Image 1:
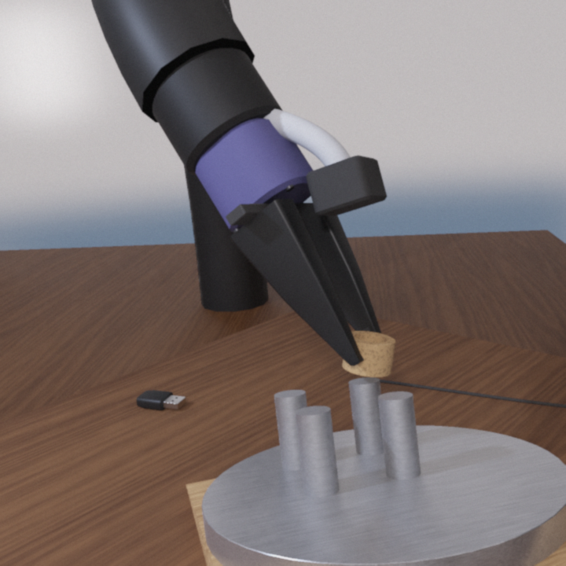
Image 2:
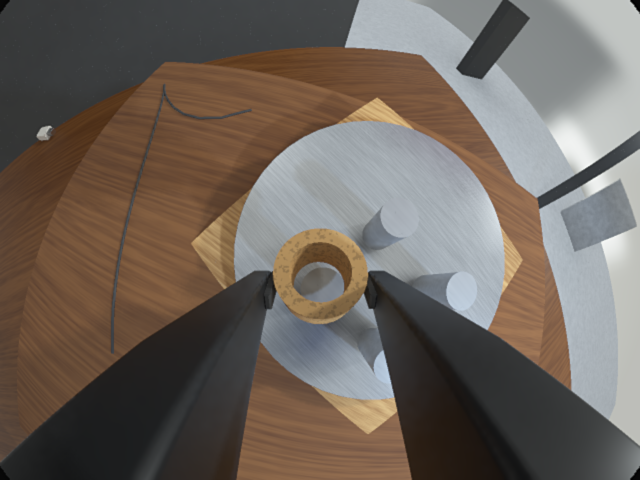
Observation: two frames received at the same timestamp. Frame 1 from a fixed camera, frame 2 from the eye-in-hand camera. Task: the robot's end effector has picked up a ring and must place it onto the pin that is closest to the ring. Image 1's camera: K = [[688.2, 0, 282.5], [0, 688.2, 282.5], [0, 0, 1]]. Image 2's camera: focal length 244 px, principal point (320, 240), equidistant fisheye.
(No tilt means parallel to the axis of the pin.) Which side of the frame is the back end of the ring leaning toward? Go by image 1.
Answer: Right
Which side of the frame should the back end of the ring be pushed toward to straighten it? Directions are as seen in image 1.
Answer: Left
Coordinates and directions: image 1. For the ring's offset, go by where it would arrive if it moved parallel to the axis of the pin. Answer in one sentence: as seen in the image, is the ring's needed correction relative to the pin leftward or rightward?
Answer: Its needed correction is leftward.
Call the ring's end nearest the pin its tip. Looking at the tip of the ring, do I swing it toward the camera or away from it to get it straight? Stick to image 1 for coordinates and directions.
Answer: Toward
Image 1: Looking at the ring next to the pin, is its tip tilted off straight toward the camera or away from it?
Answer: Its tip is tilted off away from the camera.
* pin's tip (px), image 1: (364, 380)
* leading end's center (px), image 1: (366, 369)
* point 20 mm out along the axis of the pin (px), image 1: (360, 344)
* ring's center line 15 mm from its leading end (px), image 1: (370, 342)
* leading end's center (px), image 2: (319, 286)
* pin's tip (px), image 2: (323, 289)
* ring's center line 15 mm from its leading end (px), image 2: (320, 273)
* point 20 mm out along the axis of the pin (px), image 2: (325, 292)
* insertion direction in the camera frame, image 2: [-0.02, 0.17, 0.99]
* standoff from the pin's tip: 6.0 mm
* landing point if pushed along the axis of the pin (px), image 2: (318, 285)
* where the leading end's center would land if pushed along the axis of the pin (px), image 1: (367, 380)
